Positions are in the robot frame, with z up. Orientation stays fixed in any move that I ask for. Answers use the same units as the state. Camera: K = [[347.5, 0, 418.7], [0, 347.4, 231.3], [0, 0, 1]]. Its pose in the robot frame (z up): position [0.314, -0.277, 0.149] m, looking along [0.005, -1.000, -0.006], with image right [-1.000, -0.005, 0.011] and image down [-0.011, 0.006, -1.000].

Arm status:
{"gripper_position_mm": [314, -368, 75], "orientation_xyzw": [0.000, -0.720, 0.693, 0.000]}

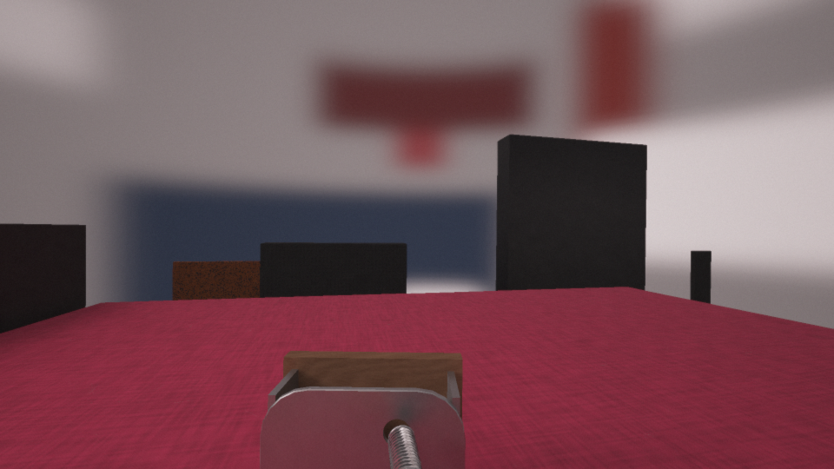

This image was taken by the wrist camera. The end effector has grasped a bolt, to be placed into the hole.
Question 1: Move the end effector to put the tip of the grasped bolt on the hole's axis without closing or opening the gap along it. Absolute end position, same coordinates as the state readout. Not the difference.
[316, -368, 73]
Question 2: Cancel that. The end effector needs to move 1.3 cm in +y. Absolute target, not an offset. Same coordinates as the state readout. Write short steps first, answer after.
Now at [314, -368, 75]
Move by [0, 13, 0]
x: 314 + 0 = 314
y: -368 + 13 = -355
z: 75 + 0 = 75
Answer: [314, -355, 75]
